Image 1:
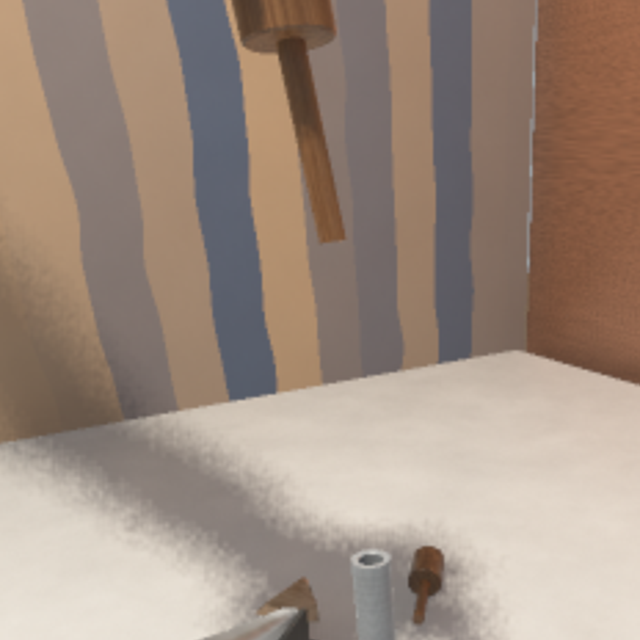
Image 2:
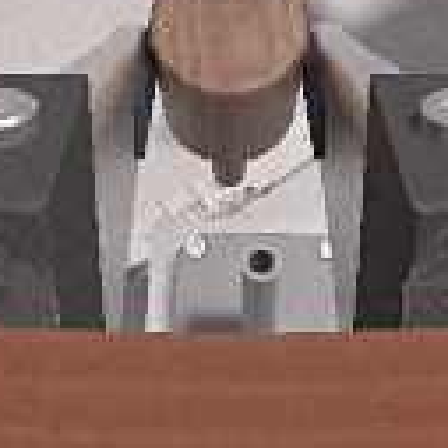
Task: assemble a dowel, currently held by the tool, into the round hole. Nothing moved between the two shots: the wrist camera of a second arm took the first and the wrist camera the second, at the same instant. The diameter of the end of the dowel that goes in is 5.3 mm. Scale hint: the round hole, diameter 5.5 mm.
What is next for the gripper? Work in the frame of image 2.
Tilt the dowel's tail end 10 deg farther from the camera, pivoting on its tip. Shift the dowel 6 mm right and 9 mm farther from the camera. Then push it straight in.
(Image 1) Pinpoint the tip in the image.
[332, 241]
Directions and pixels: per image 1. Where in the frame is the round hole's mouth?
[370, 558]
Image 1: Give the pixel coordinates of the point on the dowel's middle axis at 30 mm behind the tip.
[294, 60]
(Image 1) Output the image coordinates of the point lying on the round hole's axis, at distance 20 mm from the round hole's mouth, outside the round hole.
[364, 475]
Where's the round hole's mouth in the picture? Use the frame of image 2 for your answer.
[261, 261]
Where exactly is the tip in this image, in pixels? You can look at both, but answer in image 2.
[229, 171]
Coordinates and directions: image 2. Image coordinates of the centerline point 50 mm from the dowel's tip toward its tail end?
[229, 48]
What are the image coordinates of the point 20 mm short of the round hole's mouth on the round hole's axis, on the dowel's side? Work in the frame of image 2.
[262, 227]
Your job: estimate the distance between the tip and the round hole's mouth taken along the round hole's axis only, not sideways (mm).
65 mm
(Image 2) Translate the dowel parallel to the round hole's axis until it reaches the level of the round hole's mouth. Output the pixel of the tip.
[233, 299]
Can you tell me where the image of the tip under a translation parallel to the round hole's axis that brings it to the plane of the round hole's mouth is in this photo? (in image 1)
[358, 538]
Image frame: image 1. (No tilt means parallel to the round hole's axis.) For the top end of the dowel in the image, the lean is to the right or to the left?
left
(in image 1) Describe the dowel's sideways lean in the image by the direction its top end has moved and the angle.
Left, 8°
